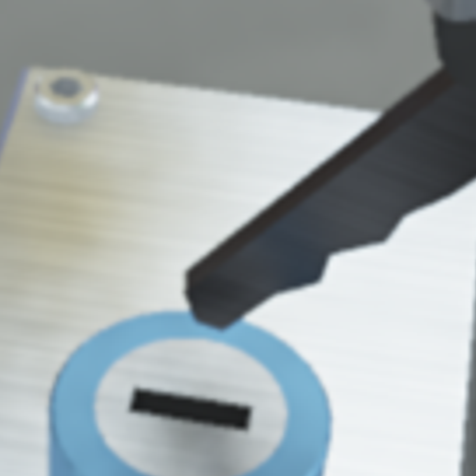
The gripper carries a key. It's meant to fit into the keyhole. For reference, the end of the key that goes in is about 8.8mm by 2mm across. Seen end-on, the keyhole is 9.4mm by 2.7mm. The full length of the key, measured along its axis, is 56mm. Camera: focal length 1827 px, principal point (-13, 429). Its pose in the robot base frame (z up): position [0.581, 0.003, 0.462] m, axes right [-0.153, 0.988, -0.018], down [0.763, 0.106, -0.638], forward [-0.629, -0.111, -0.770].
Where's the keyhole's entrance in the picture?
(190, 409)

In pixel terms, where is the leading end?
(209, 315)

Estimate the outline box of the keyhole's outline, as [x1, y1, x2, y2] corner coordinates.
[127, 386, 253, 432]

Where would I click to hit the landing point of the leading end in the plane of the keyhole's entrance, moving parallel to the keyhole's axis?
(204, 360)

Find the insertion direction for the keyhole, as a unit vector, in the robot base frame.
[0.00, 0.00, -1.00]

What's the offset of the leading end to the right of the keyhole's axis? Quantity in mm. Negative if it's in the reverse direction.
0.7

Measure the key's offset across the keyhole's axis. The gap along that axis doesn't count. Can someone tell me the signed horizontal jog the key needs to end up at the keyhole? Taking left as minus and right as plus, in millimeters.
-0.7 mm

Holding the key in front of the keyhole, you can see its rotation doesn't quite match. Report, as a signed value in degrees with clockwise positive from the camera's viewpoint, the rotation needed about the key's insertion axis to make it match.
+13 degrees

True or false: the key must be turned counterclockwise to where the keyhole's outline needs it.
False

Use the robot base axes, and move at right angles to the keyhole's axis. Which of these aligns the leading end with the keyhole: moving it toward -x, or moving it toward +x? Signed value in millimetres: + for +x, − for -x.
5.2

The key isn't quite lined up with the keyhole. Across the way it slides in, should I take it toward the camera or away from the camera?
toward

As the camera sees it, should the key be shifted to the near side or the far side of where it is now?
the near side

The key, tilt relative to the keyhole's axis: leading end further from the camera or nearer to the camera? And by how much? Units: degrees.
further, 10°

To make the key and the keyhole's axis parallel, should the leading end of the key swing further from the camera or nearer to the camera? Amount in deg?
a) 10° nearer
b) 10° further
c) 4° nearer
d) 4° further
a

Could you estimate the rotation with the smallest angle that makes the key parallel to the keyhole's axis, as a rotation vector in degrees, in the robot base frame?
[31, -9, 0]

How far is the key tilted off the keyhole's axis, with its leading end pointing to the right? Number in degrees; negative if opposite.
-31

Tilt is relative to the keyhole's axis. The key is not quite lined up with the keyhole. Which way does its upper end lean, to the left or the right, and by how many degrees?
To the right, 31°

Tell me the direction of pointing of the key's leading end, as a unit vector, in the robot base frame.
[-0.15, -0.51, -0.85]
